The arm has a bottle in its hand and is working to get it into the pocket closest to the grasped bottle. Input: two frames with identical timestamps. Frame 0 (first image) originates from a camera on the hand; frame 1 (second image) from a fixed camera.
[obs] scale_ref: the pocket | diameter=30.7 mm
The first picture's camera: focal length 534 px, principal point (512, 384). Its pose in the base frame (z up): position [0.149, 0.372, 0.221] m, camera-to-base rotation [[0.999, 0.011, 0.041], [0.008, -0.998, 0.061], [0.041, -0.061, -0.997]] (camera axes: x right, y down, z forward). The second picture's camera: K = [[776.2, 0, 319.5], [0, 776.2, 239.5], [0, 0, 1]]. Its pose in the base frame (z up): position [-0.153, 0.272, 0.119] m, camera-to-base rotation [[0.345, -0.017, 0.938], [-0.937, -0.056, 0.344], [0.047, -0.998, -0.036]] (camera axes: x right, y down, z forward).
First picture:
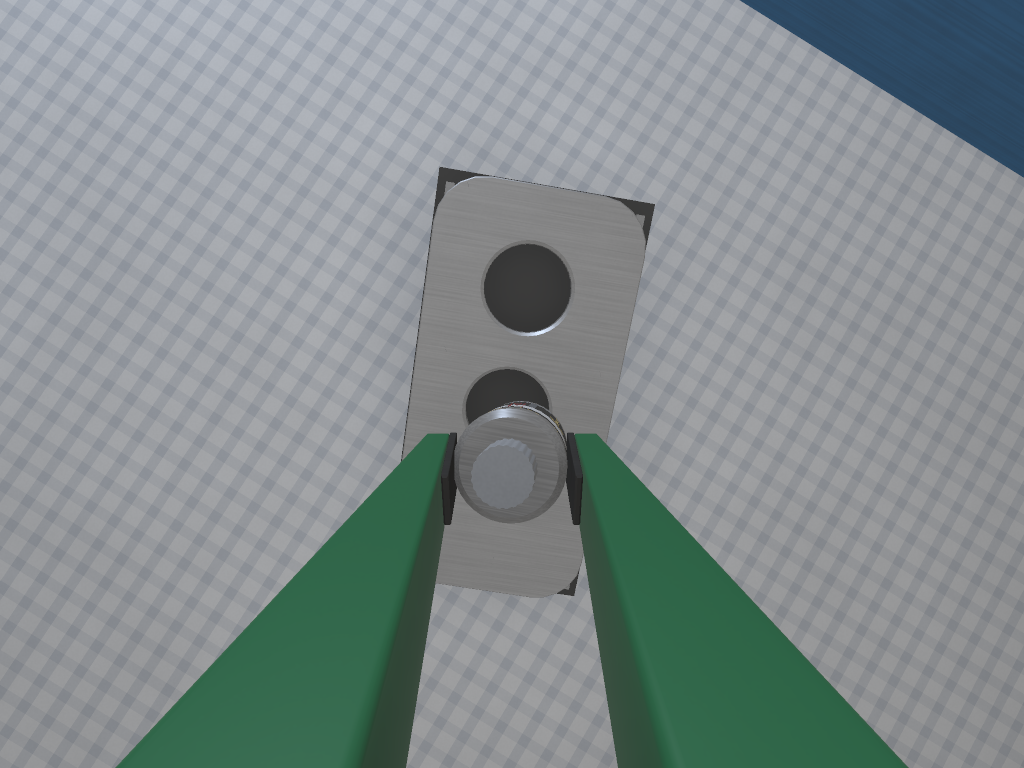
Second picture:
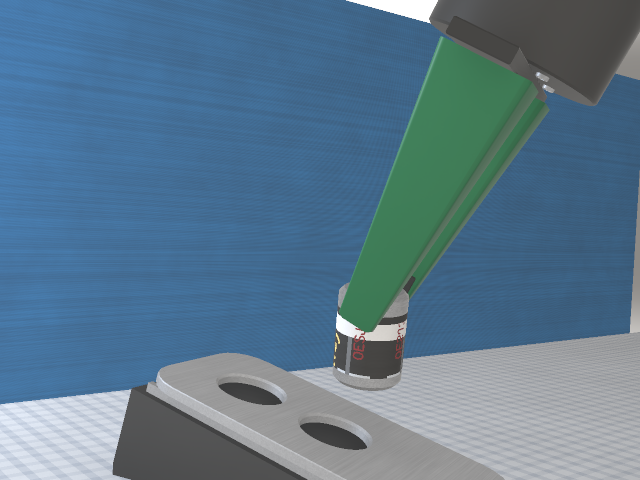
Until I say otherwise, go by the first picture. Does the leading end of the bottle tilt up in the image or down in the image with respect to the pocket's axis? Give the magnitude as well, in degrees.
10 degrees down
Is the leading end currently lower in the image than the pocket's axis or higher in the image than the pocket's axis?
Lower
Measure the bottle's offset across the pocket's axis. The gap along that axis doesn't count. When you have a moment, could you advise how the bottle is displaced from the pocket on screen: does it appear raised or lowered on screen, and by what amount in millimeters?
Lowered, 5.3 mm
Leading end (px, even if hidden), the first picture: (521, 445)
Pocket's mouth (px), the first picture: (507, 411)
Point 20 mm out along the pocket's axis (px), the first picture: (506, 426)
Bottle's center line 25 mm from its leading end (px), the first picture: (514, 458)
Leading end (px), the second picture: (366, 379)
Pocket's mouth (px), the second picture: (335, 430)
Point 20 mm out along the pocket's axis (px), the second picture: (348, 386)
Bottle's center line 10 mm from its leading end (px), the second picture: (368, 356)
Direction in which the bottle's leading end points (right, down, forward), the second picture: [-0.07, 0.98, 0.20]
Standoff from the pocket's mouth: 24.3 mm
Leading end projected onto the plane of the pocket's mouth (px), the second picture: (350, 431)
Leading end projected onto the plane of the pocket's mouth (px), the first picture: (520, 425)
